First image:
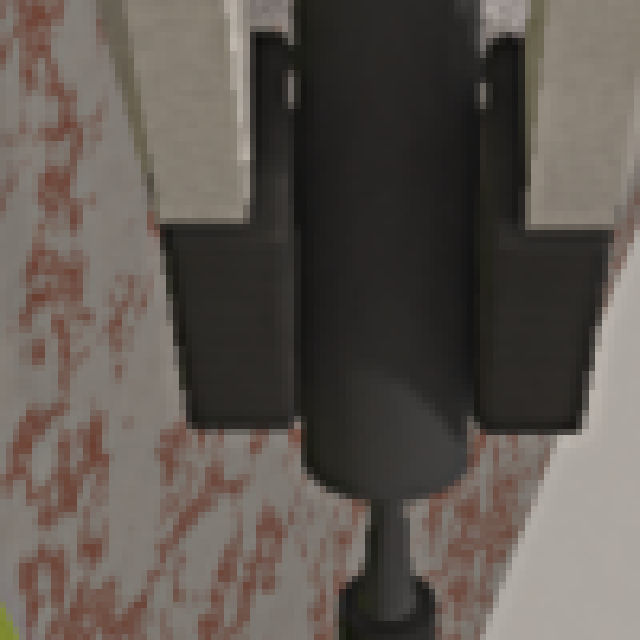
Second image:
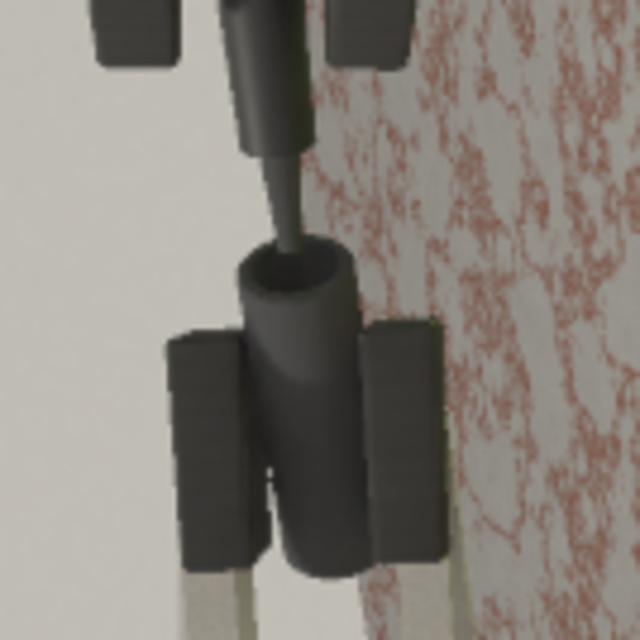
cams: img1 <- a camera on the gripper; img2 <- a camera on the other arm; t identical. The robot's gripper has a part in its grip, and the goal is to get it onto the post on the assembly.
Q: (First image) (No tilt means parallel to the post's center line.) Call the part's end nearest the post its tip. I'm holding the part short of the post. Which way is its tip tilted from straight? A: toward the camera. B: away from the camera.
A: A

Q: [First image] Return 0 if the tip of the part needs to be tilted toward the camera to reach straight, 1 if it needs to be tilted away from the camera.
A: 1

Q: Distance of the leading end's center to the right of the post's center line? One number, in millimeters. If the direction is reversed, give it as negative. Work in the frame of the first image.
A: 0
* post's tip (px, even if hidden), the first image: [387, 487]
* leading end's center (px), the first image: [385, 462]
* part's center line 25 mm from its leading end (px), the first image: [387, 70]
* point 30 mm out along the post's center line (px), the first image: [390, 58]
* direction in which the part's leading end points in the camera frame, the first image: [-0.03, 0.75, 0.66]
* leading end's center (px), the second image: [295, 266]
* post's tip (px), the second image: [290, 248]
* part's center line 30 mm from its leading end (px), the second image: [333, 520]
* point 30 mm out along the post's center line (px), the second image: [325, 538]
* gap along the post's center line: 2 mm
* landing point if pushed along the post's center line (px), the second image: [292, 247]
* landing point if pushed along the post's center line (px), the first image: [385, 484]
